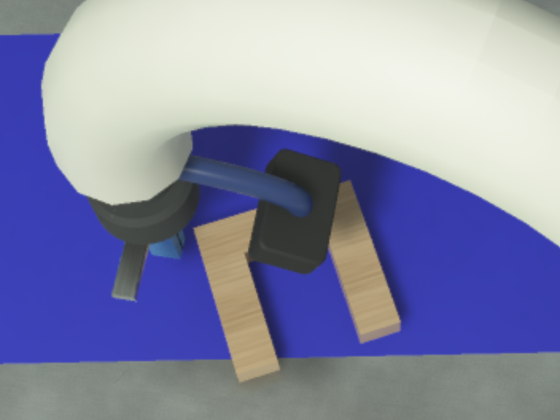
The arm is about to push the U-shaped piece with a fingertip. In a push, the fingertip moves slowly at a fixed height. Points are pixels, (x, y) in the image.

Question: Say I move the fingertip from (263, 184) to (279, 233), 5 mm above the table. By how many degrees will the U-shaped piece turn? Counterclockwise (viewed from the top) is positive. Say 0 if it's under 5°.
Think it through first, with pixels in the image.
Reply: In the image, it goes mostly down.
The center of mass is at (292, 268).
The push's line passes through the center of mass.
Pushing down, through the center of mass, slides it with almost no turn.
Answer: 0
